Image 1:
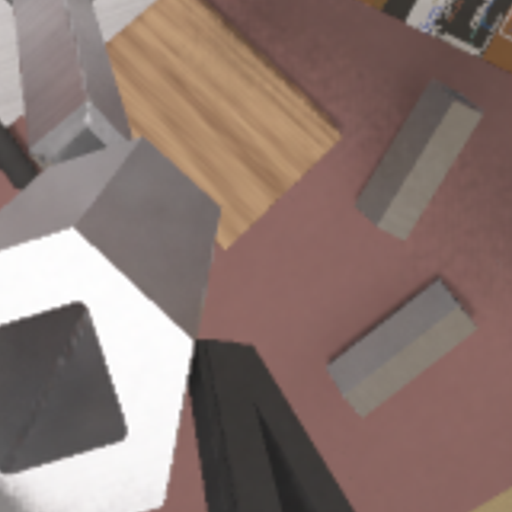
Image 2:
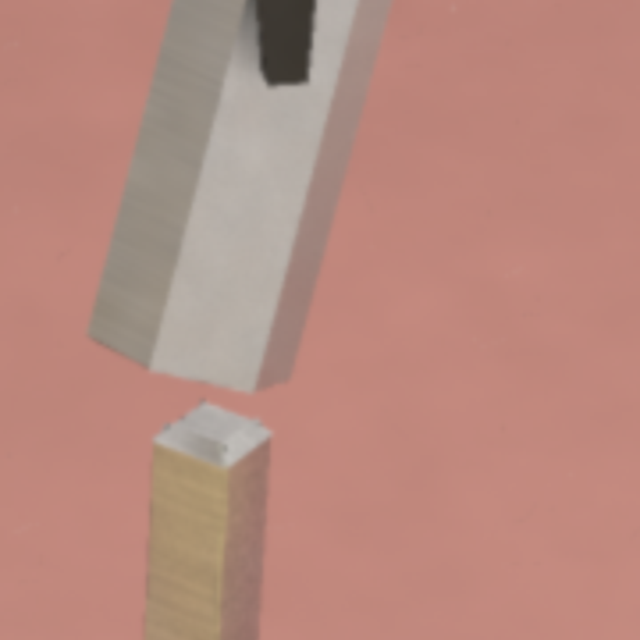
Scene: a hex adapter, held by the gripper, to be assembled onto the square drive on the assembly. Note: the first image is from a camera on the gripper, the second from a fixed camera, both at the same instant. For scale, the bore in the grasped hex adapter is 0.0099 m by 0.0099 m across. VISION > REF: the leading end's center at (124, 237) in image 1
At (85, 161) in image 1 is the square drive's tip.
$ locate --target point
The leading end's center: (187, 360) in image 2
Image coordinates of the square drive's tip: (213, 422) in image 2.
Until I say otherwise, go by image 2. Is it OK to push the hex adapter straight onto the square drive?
No. Swing the hex adapter's rear end 11 deg left and 18 deg toward the camera, pivoting on its leading end. Turn it 21 deg counterclockwise, as seen from its rear end. Move the hex adapter 3.0 mm right and 4.5 mm away from the camera. Then guide it straight on.
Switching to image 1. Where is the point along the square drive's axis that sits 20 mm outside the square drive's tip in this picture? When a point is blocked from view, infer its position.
(103, 249)
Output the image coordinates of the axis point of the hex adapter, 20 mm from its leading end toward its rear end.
(99, 283)
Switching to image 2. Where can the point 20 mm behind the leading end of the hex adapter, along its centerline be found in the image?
(235, 179)
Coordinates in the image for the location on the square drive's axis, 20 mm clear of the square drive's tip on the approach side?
(221, 259)
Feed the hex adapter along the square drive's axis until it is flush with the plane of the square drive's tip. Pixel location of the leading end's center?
(183, 442)
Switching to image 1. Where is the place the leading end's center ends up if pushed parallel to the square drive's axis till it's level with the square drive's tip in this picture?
(113, 194)
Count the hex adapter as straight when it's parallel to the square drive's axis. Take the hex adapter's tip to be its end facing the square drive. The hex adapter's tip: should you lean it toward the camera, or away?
toward
